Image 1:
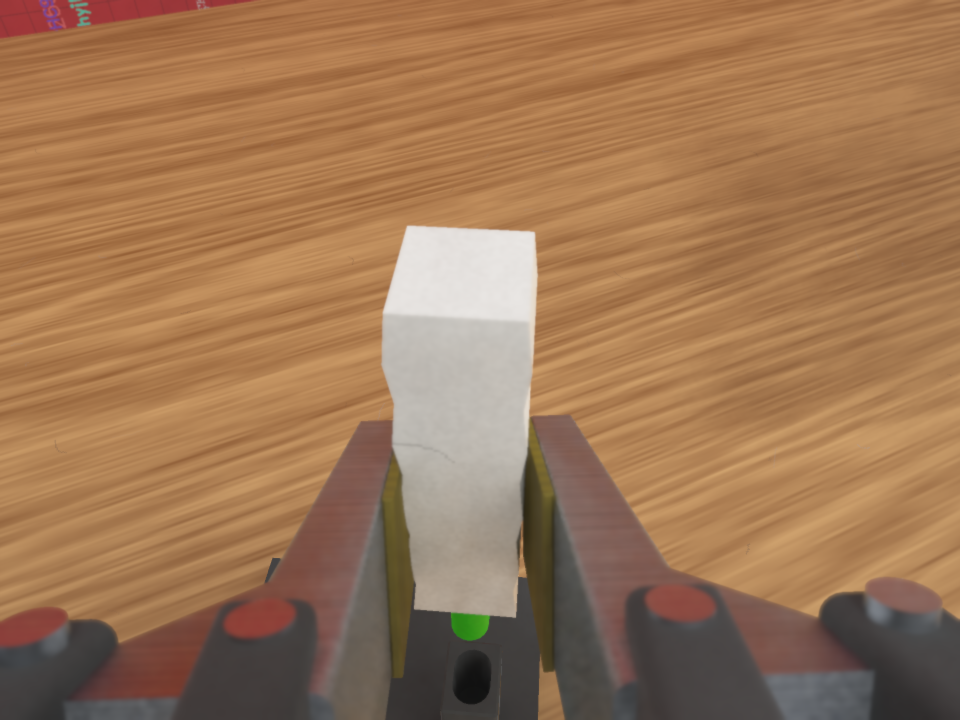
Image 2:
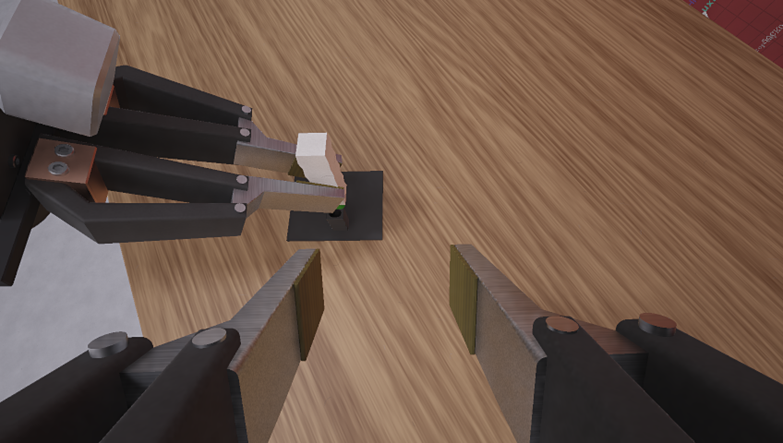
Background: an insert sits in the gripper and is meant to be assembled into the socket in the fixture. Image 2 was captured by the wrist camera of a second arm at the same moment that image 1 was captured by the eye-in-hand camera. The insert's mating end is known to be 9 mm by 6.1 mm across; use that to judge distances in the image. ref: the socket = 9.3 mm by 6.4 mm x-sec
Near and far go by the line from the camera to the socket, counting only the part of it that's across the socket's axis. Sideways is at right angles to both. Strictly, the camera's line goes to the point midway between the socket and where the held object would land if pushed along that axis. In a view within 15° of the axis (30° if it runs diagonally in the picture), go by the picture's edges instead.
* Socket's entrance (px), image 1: (472, 676)
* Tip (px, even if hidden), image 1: (471, 615)
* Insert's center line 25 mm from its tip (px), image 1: (469, 529)
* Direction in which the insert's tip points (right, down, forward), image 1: [0.00, 0.72, 0.70]
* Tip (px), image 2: (338, 205)
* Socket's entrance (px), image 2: (335, 213)
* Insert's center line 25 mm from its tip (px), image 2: (331, 188)
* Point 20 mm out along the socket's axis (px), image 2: (329, 201)
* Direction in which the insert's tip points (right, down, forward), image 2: [0.04, 0.38, 0.93]
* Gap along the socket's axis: 12.0 mm
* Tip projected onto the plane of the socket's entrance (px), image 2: (341, 212)
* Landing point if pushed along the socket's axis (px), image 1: (471, 648)

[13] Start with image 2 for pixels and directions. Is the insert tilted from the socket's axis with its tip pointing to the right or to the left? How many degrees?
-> 0°

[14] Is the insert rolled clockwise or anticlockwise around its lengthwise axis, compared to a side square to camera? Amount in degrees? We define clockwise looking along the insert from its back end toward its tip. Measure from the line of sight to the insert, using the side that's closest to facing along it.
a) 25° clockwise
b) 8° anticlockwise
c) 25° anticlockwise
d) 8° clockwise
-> a

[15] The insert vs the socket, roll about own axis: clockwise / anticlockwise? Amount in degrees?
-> 0°

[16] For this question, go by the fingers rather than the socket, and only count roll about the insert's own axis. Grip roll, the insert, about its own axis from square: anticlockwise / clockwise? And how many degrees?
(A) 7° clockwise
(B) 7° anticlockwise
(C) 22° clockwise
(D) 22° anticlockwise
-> A
